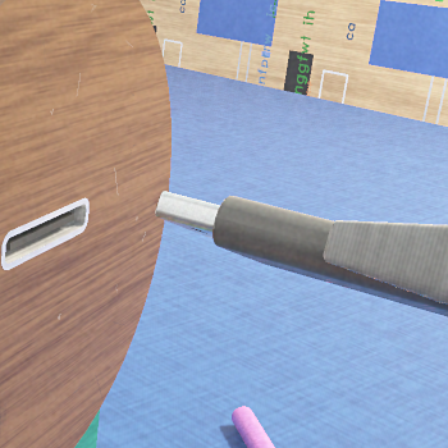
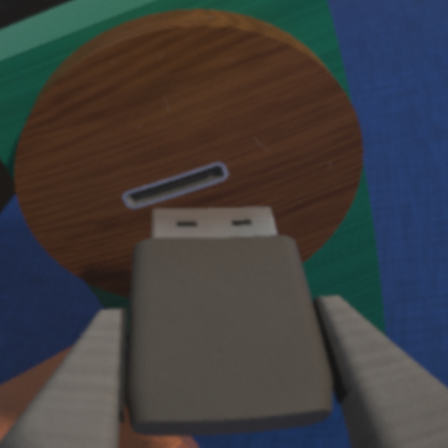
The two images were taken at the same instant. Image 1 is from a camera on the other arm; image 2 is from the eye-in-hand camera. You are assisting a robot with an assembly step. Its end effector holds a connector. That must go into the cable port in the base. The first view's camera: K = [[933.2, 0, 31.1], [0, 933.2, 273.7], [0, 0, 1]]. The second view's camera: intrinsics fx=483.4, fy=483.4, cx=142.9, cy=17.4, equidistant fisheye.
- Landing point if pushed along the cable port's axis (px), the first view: [77, 191]
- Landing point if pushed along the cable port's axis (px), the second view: [201, 160]
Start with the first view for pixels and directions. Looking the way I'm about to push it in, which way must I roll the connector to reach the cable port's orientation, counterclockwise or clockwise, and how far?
Counterclockwise, 22°.
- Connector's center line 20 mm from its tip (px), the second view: [219, 285]
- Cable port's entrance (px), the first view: [48, 232]
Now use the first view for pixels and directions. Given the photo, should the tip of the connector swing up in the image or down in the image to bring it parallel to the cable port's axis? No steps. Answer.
Down
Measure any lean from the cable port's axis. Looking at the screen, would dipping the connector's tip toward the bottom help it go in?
Yes
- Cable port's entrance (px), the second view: [174, 186]
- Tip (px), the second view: [211, 214]
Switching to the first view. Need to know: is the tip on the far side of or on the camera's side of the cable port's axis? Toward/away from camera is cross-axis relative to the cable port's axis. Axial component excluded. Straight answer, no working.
Far side
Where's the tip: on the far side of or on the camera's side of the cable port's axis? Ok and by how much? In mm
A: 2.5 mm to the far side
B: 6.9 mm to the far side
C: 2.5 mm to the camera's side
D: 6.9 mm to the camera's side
B
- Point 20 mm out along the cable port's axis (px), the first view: [157, 259]
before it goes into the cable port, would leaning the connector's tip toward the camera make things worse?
no
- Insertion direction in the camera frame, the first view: [-0.85, -0.24, 0.47]
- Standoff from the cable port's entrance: 20.5 mm
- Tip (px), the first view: [186, 215]
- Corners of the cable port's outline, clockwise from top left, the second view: [124, 195], [220, 164], [225, 176], [131, 206]
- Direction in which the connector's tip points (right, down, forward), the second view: [0.03, -0.36, 0.93]
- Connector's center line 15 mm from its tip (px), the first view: [274, 239]
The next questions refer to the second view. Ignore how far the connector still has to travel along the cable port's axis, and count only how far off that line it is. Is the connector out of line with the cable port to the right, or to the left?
right
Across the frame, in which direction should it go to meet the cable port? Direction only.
left
